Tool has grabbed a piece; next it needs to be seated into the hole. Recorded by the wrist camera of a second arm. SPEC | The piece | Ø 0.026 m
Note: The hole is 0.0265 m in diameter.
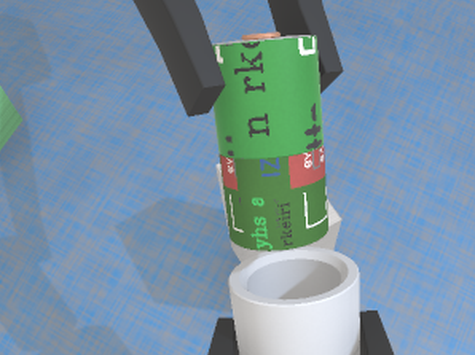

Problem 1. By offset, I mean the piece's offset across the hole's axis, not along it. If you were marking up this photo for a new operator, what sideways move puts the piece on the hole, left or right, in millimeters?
Right, 2.9 mm
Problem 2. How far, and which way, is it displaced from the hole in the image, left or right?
2.9 mm left
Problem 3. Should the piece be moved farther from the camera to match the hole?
Yes
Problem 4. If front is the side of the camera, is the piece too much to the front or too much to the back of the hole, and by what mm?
Too much to the front, 2.5 mm.
